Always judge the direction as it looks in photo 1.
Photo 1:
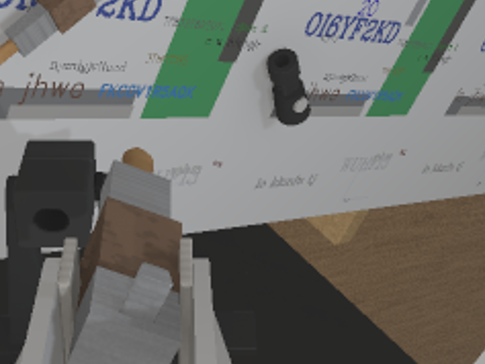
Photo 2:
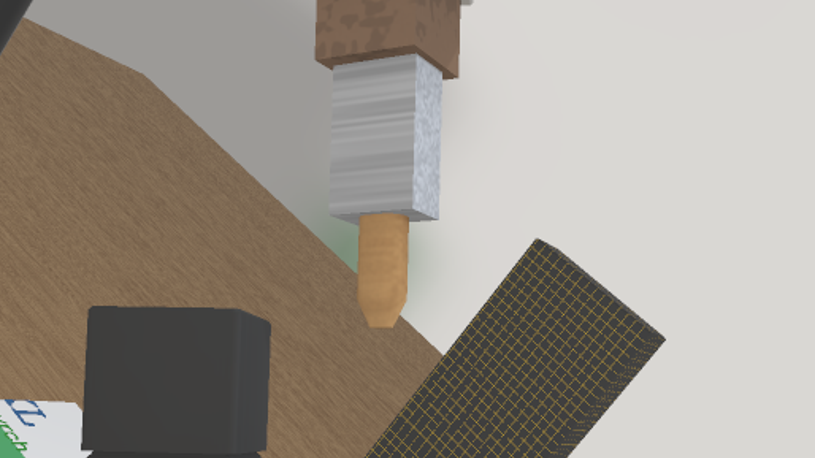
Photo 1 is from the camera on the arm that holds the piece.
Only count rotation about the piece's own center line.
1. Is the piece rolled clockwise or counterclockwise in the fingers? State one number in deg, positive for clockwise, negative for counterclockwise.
+22
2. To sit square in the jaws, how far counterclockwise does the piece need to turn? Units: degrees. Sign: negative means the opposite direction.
+22
